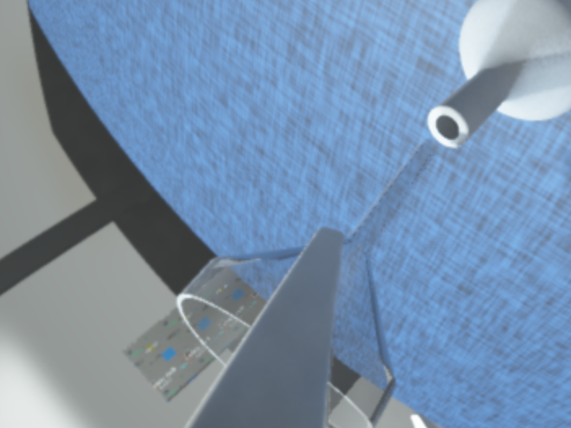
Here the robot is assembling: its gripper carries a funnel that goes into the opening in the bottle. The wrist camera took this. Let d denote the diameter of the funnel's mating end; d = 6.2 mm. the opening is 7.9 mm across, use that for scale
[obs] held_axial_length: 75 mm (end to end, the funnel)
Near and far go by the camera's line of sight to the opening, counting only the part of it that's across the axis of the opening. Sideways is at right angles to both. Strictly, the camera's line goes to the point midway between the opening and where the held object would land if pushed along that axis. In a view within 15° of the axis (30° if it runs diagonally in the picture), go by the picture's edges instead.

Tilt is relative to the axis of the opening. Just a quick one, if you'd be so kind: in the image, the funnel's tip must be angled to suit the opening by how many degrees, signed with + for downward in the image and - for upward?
+8°
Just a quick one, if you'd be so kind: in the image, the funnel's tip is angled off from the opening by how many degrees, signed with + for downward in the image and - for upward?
-8°
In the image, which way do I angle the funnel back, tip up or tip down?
Tip down
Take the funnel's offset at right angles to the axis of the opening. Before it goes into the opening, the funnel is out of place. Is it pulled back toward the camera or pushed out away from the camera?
Pushed out
